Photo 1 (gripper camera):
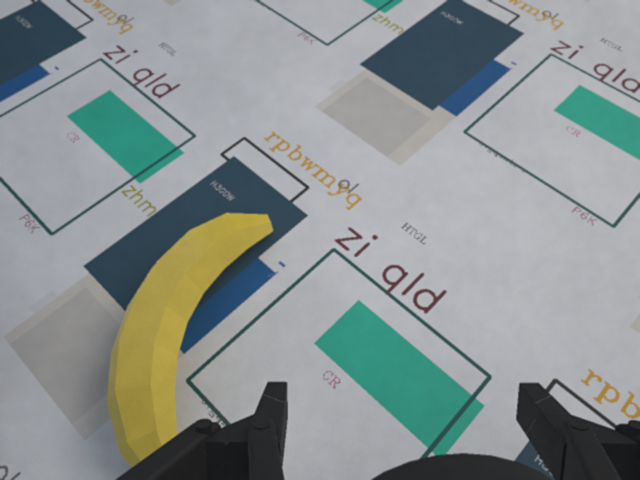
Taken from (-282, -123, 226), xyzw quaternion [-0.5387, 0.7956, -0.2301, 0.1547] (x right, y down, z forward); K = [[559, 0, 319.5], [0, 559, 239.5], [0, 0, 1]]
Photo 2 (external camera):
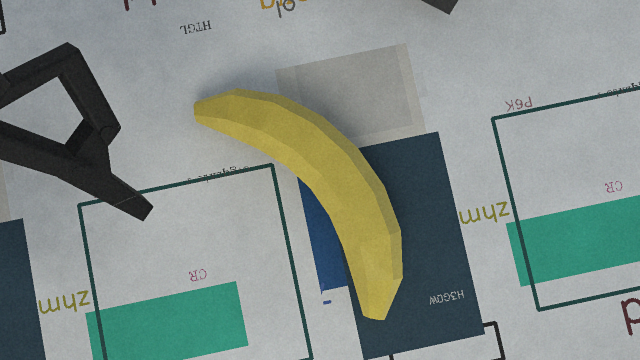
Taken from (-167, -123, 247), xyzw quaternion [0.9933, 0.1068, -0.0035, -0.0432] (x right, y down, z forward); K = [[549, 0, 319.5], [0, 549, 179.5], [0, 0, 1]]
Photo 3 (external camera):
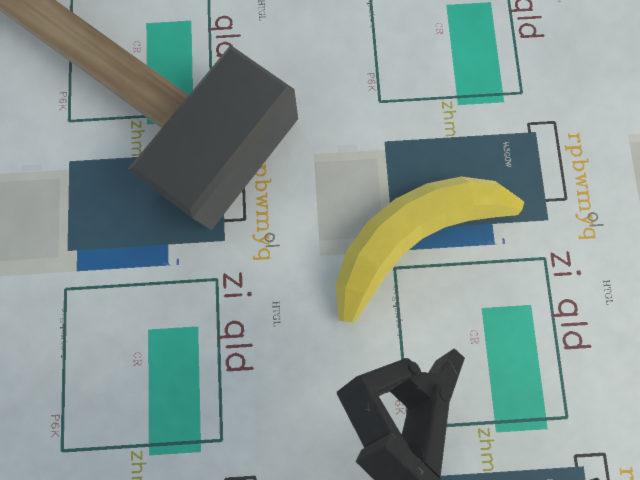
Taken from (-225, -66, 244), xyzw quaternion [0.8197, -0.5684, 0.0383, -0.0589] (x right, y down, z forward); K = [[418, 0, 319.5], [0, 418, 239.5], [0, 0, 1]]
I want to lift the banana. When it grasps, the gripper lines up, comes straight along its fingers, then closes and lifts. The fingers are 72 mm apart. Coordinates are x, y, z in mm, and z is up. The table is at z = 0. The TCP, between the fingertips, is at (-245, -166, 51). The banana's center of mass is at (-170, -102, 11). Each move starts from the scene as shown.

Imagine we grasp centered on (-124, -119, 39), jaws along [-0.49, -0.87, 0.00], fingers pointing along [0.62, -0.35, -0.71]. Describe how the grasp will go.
The fingers miss it, and close on air.

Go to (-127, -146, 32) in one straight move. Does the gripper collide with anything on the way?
No

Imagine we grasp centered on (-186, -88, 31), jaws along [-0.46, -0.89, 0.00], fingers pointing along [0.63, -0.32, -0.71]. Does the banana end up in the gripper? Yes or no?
No
